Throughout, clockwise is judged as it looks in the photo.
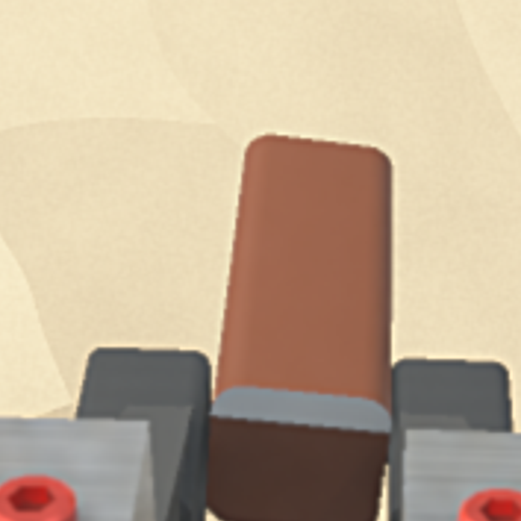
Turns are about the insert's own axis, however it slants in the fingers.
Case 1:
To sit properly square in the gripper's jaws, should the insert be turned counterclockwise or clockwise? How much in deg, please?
5 degrees counterclockwise
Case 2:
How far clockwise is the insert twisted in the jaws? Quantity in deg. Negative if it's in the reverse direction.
5
